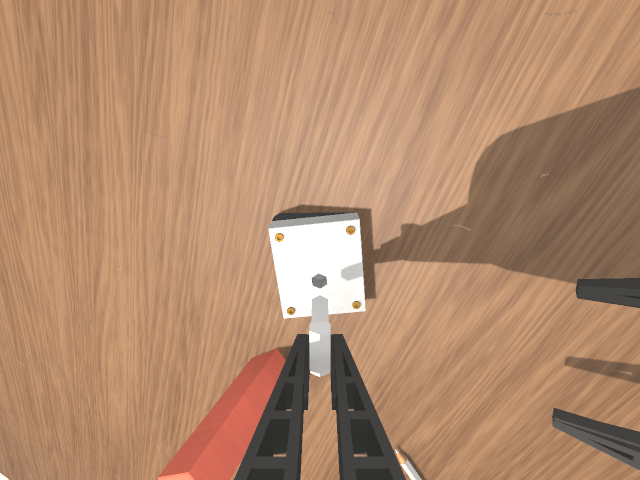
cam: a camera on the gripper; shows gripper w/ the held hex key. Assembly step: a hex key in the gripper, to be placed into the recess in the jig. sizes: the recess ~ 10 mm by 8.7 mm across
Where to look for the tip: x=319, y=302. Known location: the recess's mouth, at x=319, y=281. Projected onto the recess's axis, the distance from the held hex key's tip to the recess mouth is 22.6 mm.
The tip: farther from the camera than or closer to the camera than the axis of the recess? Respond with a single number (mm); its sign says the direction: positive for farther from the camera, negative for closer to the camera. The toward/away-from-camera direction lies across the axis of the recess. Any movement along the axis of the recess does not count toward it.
0.7
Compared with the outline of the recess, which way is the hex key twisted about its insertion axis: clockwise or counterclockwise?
It's twisted clockwise.
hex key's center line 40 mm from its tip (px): x=319, y=355
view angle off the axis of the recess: 27.2°
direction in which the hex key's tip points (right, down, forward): [0.00, -0.34, 0.94]
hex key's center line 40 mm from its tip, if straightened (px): x=319, y=355
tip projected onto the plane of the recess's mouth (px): x=320, y=282
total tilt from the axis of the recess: 0.2°
